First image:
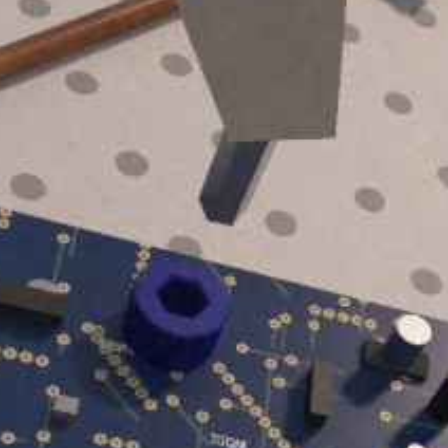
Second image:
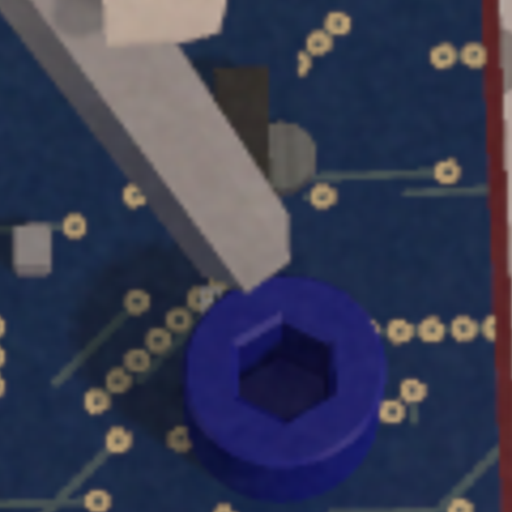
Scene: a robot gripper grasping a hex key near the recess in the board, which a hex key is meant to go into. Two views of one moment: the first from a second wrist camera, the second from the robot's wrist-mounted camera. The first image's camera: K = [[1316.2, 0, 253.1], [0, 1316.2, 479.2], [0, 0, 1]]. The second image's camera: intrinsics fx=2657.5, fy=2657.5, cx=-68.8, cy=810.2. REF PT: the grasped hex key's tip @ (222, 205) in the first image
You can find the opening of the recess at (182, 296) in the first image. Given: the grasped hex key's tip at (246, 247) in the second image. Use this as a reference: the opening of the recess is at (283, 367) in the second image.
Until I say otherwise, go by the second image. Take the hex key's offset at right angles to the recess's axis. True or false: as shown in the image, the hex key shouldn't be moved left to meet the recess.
True
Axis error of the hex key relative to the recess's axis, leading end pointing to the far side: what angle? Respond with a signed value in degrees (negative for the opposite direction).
-1
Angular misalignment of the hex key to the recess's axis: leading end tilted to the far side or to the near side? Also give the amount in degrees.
near side, 1 degree
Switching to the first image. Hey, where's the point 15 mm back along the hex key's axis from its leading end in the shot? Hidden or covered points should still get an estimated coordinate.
(244, 149)
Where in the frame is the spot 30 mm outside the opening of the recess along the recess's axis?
(235, 151)
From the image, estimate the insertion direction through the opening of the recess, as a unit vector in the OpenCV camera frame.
[-0.27, 0.50, 0.82]
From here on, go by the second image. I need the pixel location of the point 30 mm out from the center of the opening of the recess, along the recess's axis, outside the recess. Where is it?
(293, 195)
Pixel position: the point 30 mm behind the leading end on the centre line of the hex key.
(89, 24)
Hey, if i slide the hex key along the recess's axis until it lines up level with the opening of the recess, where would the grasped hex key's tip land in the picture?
(244, 373)
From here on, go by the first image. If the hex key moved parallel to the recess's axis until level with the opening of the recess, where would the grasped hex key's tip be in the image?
(182, 311)
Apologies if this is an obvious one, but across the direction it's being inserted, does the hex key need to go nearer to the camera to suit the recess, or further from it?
further
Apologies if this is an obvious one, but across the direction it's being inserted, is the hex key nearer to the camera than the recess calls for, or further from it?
nearer
